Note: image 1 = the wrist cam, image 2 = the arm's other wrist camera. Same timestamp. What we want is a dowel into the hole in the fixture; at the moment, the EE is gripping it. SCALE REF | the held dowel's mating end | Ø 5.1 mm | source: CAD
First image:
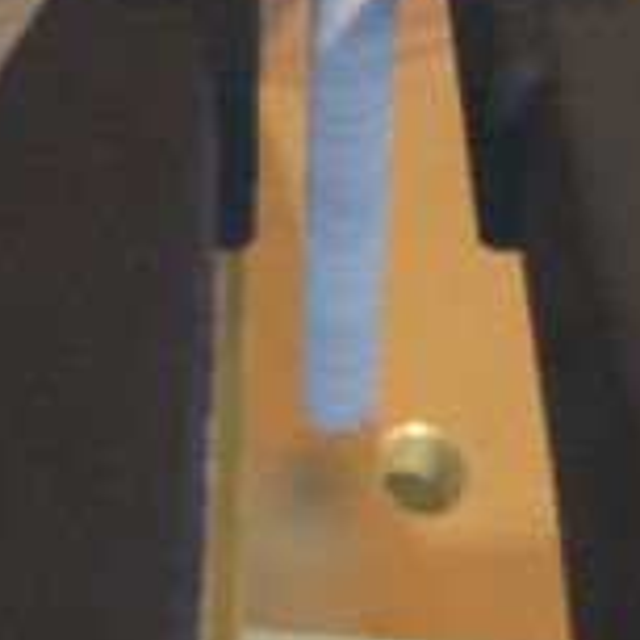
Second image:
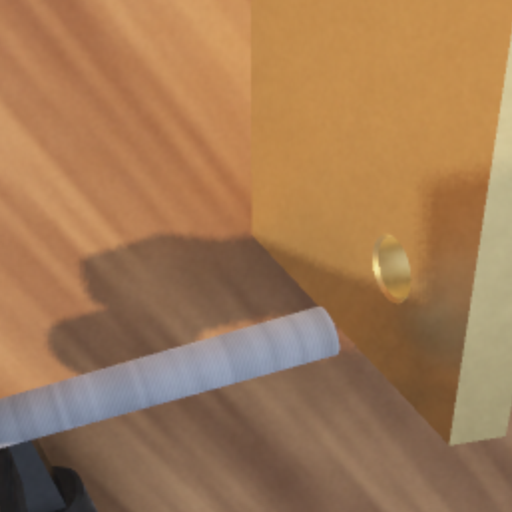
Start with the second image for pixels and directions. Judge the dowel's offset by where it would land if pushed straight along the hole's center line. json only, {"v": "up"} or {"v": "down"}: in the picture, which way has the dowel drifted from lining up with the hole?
{"v": "down"}
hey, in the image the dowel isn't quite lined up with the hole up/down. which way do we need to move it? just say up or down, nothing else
up
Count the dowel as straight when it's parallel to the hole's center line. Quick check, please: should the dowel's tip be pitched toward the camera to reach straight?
No
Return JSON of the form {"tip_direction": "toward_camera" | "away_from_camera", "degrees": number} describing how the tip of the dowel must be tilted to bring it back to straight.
{"tip_direction": "away_from_camera", "degrees": 5}
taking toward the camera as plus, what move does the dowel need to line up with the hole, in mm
+5 mm
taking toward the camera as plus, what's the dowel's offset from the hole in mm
-5 mm
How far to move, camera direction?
5 mm toward the camera.
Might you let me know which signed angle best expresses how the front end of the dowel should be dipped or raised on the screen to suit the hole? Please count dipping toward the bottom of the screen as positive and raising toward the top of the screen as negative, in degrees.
+6°
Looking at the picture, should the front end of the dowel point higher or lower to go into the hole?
lower
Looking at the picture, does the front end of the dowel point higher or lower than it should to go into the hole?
higher
